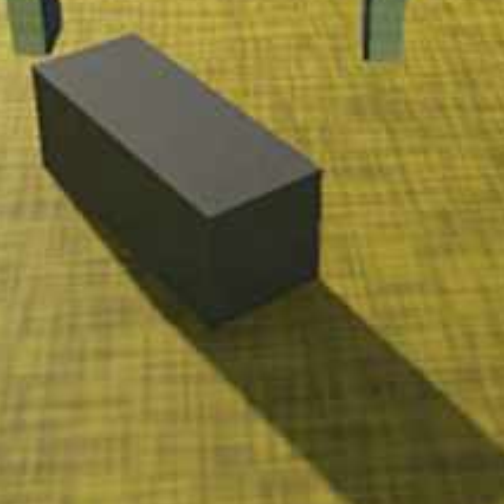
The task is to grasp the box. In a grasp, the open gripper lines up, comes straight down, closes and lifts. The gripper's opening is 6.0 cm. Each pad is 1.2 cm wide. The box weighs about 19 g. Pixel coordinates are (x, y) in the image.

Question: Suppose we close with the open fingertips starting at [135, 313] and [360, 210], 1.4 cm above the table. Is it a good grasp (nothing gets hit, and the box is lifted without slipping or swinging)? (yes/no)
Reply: yes
